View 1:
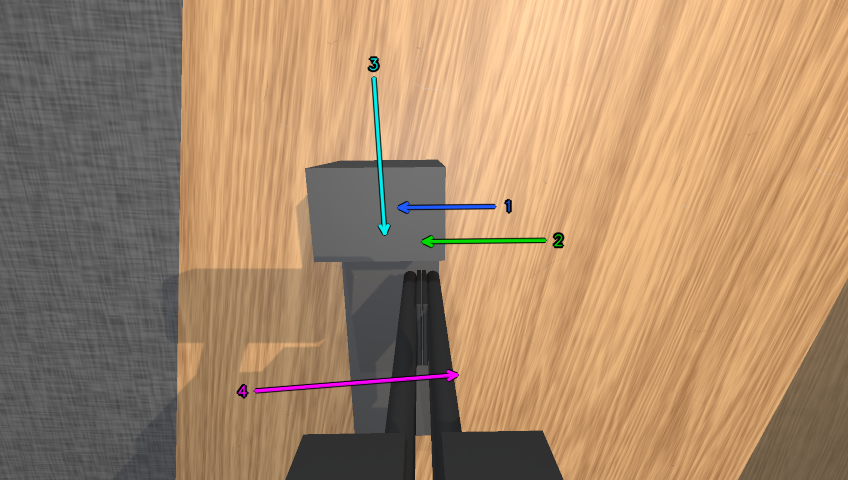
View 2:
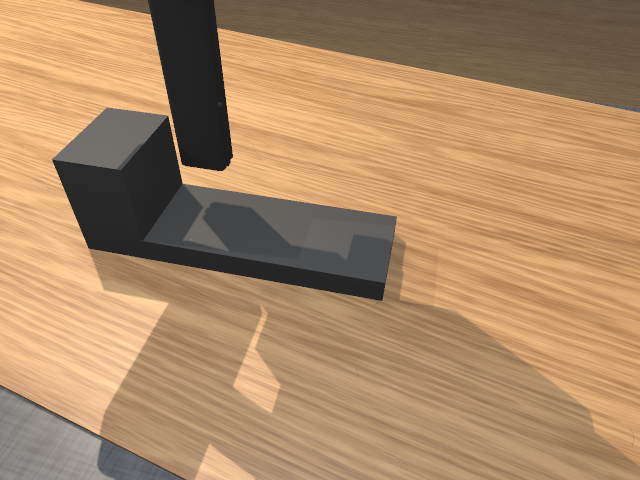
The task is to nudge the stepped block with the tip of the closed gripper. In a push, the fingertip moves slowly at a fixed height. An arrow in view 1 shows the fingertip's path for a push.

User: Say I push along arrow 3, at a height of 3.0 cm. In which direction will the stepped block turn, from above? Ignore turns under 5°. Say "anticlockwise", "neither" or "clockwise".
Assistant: neither
